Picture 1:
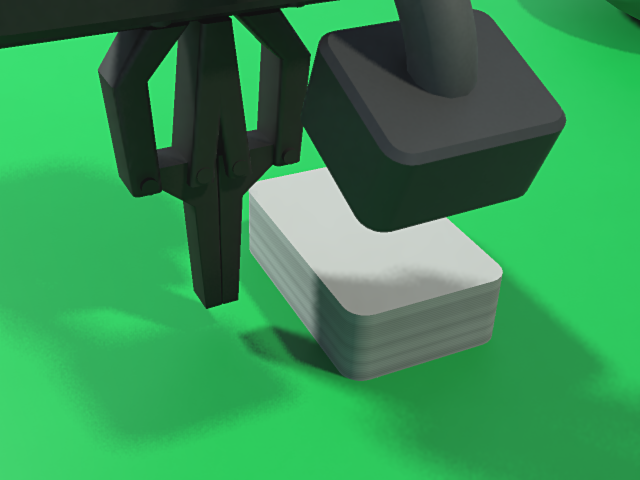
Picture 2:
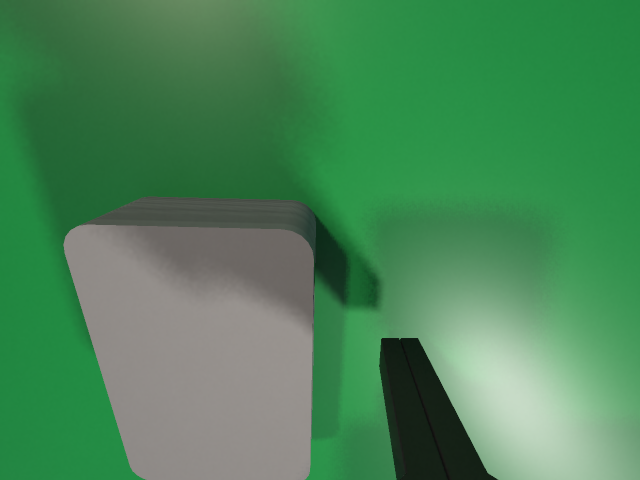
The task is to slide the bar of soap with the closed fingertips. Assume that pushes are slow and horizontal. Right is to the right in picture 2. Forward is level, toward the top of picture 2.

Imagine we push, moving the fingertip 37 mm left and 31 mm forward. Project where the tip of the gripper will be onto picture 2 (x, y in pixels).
[260, 255]

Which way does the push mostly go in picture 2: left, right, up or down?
left

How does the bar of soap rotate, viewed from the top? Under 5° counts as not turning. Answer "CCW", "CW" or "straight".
CCW
